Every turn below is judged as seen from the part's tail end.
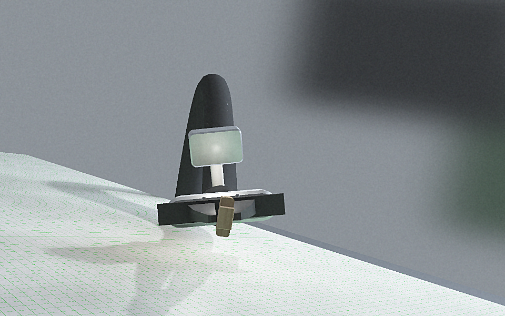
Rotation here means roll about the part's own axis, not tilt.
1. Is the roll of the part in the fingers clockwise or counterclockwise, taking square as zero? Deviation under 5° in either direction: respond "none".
Counterclockwise
